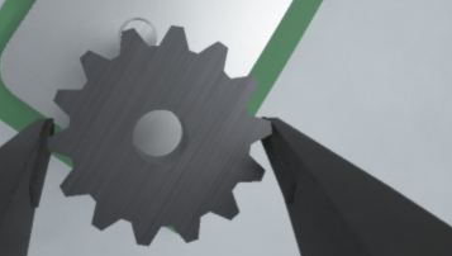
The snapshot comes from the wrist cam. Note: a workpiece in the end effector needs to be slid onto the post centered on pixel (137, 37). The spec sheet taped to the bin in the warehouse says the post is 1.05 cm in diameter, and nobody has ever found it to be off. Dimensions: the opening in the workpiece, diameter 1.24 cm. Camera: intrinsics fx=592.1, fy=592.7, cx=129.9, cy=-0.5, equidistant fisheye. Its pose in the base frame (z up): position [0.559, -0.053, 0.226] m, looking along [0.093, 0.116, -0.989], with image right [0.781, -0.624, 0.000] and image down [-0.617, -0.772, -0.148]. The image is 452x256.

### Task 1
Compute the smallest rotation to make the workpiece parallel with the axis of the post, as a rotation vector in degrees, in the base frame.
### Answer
[0, 0, 0]
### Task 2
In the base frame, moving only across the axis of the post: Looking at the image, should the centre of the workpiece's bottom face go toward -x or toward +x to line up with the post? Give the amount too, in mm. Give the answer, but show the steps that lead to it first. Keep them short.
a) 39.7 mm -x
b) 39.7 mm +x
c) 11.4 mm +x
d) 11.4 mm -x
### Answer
Move to the right ≈ -4.8 mm, along [0.78, -0.62, 0.00]
Move toward the bottom of the picture ≈ -24.5 mm, along [-0.62, -0.78, 0.00]
x: -4.8 × 0.78 + -24.5 × -0.62 = 11.4 mm
Final answer: c
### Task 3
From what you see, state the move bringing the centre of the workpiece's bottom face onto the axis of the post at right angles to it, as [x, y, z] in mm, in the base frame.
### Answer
[11.5, 22.1, 0.0]
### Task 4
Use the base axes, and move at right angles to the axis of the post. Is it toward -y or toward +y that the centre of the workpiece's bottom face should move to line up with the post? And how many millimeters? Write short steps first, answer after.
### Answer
Move to the right ≈ -4.8 mm, along [0.78, -0.62, 0.00]
Move toward the bottom of the picture ≈ -24.5 mm, along [-0.62, -0.78, 0.00]
y: -4.8 × -0.62 + -24.5 × -0.78 = 22.1 mm
Final answer: +y, 22.1 mm
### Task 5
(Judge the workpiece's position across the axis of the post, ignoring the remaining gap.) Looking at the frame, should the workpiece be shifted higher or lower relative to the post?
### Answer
Higher
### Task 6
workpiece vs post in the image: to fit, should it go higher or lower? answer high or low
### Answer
high
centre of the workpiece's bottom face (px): (157,132)
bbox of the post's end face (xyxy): [120, 20, 154, 53]
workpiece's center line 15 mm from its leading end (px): (160,136)
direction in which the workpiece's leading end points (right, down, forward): [0.00, 0.15, 0.99]
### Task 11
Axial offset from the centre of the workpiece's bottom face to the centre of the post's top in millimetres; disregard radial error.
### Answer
Hard to tell from nearly end-on: probably 0 to 14 mm. A look from the side would help.
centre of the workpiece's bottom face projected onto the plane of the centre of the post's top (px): (156,130)
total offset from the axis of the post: 24.9 mm
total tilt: 0 degrees
